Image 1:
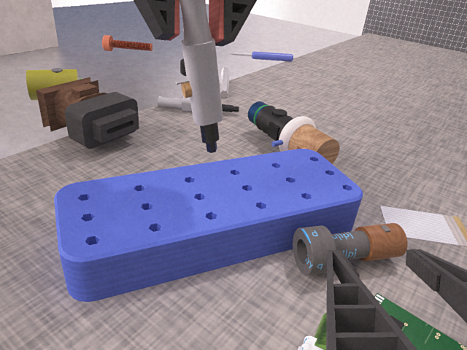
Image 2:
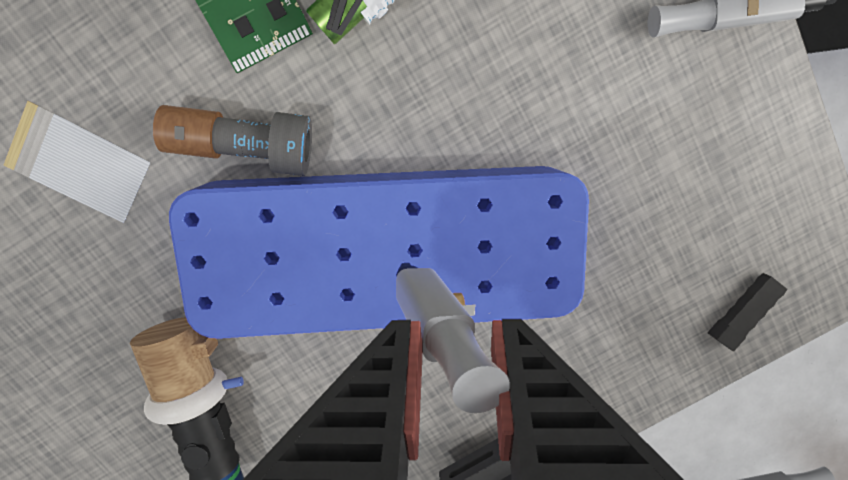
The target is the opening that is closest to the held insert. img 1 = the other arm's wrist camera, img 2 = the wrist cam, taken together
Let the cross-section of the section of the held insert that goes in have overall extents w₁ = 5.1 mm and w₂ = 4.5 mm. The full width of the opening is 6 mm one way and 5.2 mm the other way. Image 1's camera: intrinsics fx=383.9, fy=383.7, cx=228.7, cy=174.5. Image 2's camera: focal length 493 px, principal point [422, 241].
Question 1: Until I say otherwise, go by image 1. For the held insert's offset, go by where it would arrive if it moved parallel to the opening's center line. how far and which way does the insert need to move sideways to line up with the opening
5 mm left
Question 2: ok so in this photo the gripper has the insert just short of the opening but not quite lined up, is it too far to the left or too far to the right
too far to the right
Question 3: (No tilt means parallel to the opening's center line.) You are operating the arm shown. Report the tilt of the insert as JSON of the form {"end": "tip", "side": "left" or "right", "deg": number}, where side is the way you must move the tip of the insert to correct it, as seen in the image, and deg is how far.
{"end": "tip", "side": "left", "deg": 9}
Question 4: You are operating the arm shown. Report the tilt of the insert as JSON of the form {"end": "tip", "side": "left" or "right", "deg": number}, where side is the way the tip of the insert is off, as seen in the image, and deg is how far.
{"end": "tip", "side": "right", "deg": 9}
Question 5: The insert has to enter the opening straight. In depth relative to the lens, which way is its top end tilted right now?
Toward the lens
